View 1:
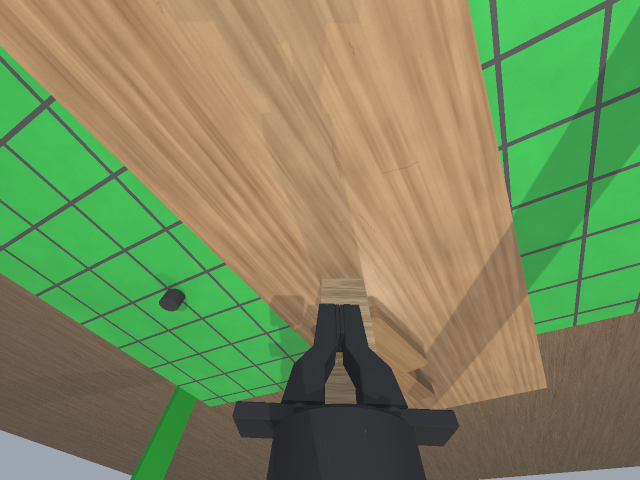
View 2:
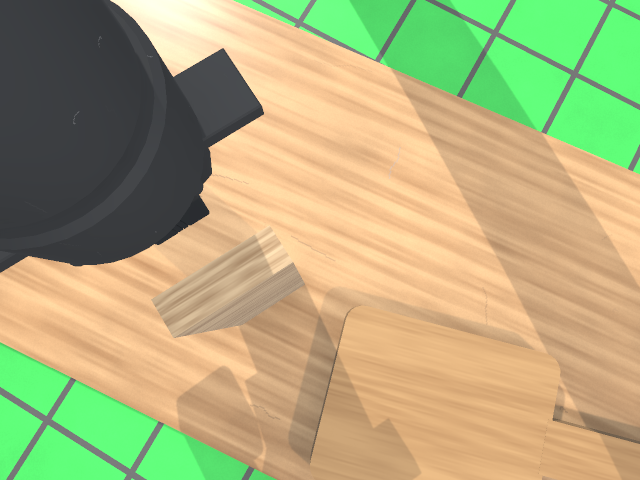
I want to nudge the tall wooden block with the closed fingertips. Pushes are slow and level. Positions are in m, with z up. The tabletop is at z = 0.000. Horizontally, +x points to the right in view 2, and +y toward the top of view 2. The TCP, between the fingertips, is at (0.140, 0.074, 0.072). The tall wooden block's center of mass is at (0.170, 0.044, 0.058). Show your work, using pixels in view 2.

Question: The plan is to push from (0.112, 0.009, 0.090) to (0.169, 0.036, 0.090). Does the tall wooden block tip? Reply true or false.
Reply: Center of mass: (251, 289)
Path: (59, 389) to (233, 308)
The push is 0.090 m up, and the edge of the base is 0.020 m past the center of mass.
Tipping takes table friction over about 0.2, and most tables have more.
Answer: true
